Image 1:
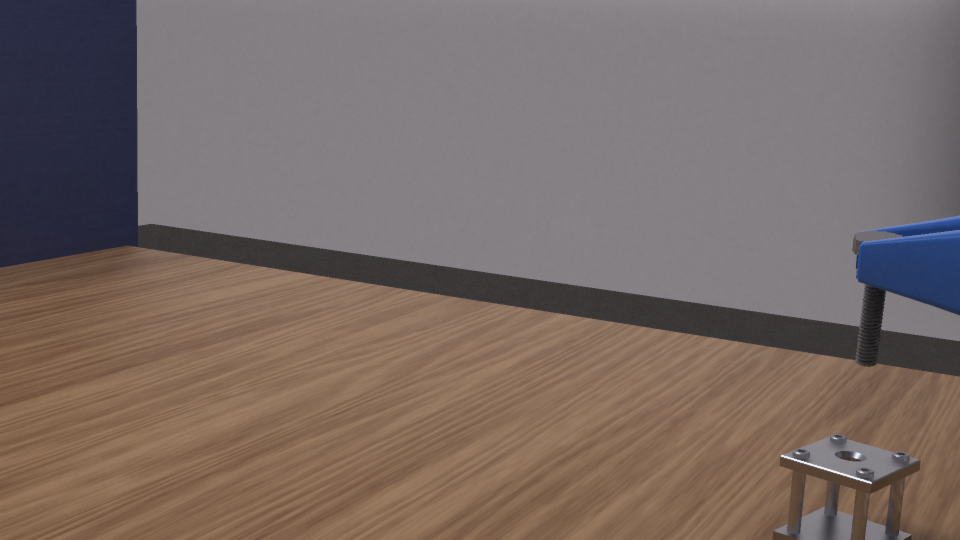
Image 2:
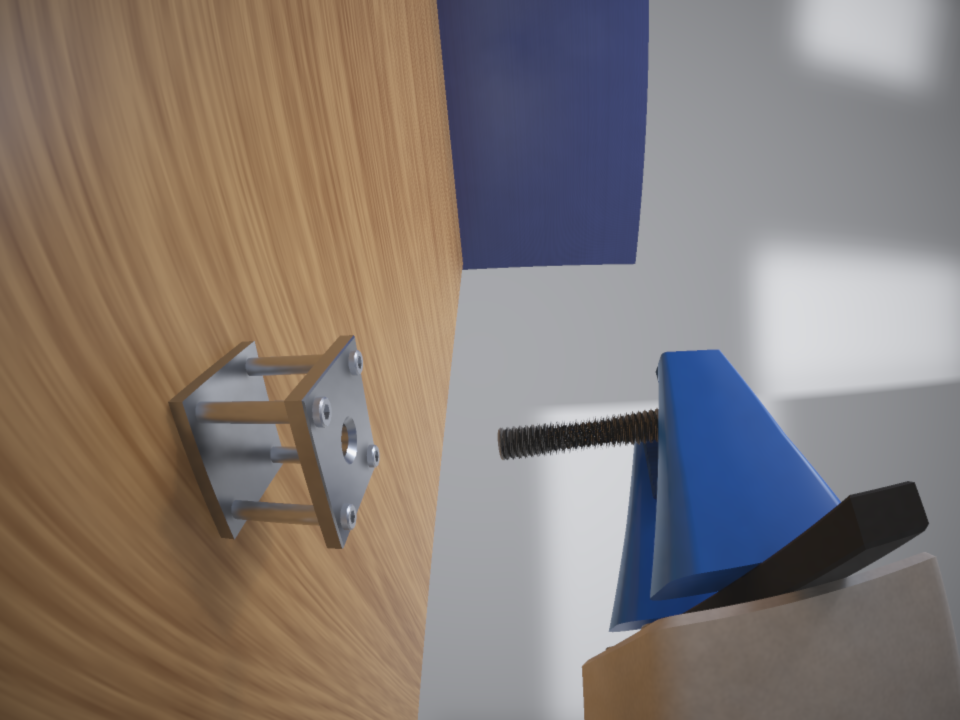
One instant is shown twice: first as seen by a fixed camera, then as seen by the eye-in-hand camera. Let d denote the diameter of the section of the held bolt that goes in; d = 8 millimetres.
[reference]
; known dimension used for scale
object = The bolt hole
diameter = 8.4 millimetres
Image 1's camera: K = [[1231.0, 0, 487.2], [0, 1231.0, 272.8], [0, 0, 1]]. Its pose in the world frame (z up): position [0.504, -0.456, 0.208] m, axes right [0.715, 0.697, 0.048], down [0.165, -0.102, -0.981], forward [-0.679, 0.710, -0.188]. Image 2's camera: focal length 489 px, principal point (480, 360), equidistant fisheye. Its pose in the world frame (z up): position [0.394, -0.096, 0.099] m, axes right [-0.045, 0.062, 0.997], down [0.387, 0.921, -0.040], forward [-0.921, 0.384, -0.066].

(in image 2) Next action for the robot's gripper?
Tilt the held bolt's tail end 4 degrees down in the image and 8 degrees away from the camera, pivoting on its tip. Move the held bolt 1.5 mm up in the image and 0.9 mm away from the camera. Then guide it straight in.
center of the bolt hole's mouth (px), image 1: (850, 456)
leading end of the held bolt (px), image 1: (865, 362)
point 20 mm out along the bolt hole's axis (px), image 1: (856, 405)
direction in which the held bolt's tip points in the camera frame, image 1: [-0.01, 0.94, 0.34]
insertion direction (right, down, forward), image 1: [-0.05, 0.98, 0.19]
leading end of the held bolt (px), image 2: (500, 444)
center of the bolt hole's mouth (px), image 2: (349, 440)
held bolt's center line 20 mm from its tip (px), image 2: (587, 434)
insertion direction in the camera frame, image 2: [-1.00, 0.04, 0.07]
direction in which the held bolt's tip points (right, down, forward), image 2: [-0.97, 0.13, 0.19]
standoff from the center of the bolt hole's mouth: 36.8 mm
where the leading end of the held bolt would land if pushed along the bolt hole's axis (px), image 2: (348, 446)
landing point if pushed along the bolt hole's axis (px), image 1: (855, 456)

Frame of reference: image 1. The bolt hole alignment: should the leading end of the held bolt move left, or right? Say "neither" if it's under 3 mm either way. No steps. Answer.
neither

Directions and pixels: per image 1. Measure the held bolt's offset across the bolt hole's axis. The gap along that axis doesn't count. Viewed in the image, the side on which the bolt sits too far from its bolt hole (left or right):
Right
